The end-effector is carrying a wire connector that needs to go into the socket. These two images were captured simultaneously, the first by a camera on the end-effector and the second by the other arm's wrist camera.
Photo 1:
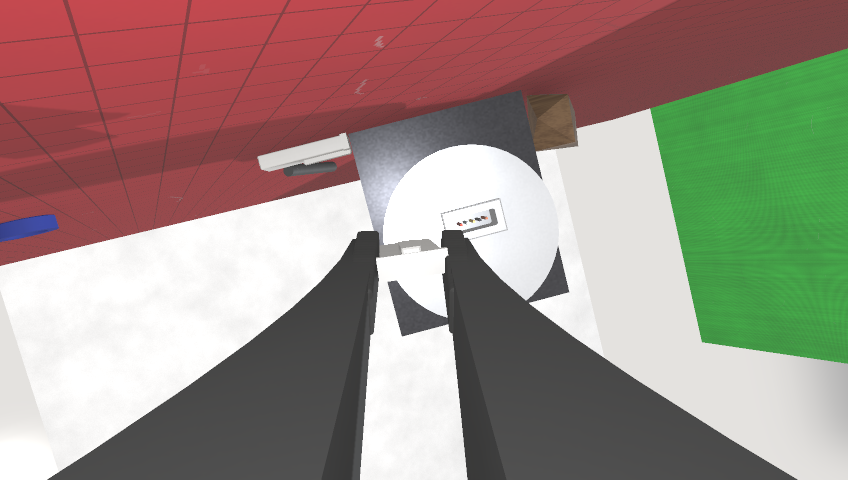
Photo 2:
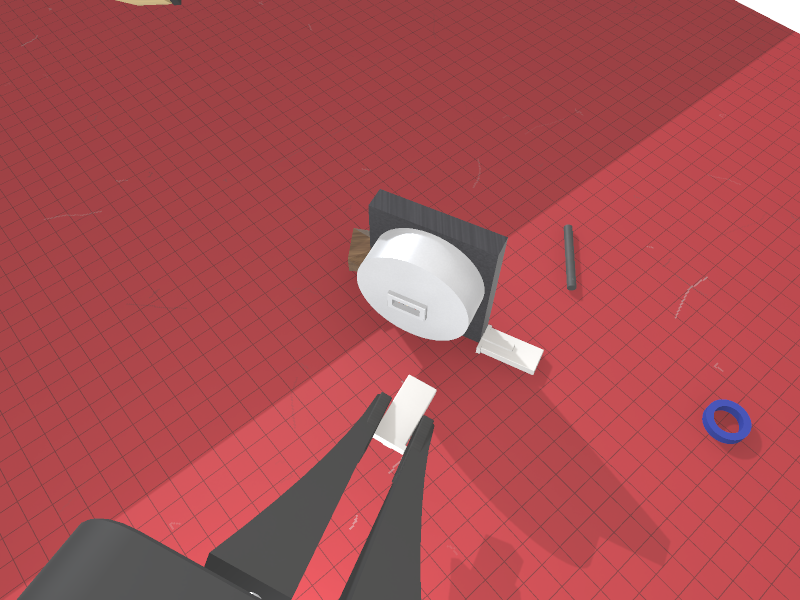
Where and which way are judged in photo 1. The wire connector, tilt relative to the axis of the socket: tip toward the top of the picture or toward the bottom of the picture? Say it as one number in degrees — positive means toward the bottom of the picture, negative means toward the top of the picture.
-1
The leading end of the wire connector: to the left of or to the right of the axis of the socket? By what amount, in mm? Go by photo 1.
21.6 mm left
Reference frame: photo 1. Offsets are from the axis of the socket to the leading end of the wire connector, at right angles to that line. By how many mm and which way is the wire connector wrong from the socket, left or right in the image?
21.6 mm left
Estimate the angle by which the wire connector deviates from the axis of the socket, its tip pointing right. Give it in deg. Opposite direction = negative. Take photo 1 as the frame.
-2
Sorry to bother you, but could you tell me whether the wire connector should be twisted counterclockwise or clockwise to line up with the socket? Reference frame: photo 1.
Counterclockwise
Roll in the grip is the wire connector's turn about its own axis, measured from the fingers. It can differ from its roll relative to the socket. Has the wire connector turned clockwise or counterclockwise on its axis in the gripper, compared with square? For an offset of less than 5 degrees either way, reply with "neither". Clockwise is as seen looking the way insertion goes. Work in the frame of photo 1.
counterclockwise
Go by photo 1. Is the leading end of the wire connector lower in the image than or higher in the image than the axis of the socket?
lower
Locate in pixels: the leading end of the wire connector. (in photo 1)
(404, 250)
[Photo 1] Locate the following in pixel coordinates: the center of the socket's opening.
(474, 221)
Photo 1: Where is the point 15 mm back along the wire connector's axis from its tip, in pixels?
(408, 257)
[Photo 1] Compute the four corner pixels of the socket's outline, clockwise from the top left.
(450, 219), (494, 208), (498, 224), (455, 235)
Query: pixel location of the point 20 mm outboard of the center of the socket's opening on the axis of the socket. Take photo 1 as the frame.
(484, 224)
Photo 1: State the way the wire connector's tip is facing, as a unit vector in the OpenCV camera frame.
[-0.09, -0.08, 0.99]
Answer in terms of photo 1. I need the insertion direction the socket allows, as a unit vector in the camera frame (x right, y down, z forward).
[-0.05, -0.07, 1.00]
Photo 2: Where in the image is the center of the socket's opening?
(405, 308)
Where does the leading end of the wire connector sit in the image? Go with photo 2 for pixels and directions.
(422, 384)
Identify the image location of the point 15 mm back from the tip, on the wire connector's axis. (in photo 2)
(404, 413)
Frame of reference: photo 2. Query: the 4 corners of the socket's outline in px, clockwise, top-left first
(391, 299), (419, 310), (419, 317), (391, 305)
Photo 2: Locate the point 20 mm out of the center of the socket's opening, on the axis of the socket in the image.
(384, 343)
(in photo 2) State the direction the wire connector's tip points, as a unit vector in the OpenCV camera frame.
[0.48, -0.72, 0.51]
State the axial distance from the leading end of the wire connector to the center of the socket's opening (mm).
30.1
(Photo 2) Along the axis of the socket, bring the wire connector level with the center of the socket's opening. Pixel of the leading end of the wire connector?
(452, 327)
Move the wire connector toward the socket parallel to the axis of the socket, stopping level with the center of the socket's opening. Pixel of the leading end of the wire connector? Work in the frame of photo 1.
(403, 241)
